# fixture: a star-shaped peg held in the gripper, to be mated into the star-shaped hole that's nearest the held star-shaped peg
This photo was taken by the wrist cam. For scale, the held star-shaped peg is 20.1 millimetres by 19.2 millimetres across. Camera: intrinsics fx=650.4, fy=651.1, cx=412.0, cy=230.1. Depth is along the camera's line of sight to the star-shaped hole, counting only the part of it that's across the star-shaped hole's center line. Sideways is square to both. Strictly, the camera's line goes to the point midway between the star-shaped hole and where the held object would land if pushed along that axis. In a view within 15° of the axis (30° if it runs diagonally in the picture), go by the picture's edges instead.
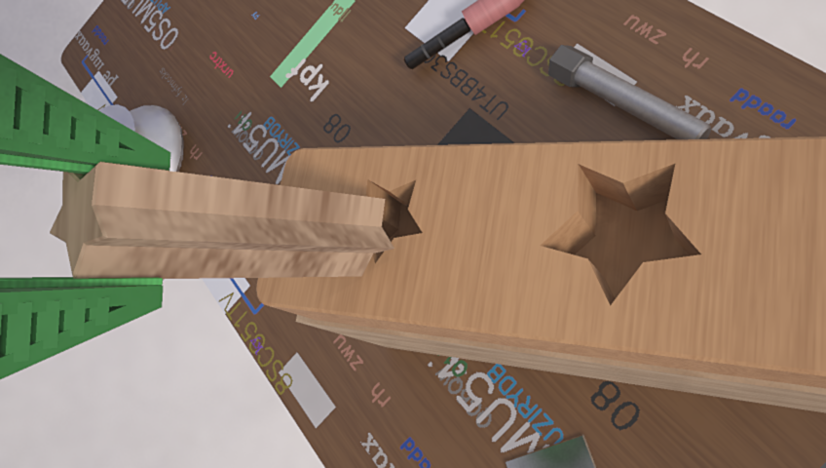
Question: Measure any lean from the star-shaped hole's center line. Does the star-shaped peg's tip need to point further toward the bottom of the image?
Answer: Yes

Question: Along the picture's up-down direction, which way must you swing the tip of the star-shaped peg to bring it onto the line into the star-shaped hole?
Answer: Downward

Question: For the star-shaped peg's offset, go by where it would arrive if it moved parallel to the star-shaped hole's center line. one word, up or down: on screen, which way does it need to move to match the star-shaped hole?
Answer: up

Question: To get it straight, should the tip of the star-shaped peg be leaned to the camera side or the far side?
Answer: Lean it 3° to the far side.
